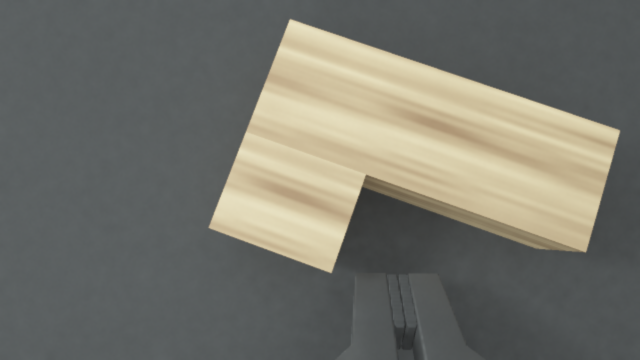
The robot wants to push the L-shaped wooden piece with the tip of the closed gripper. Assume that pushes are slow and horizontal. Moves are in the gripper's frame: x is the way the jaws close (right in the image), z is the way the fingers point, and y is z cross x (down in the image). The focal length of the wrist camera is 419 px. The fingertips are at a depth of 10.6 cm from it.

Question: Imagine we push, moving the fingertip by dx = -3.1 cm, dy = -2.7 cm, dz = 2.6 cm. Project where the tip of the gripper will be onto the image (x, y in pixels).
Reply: (275, 139)

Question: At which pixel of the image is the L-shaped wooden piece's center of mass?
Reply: (392, 155)

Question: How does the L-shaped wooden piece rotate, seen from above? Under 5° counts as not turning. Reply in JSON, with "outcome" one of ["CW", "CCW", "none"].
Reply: {"outcome": "CW"}
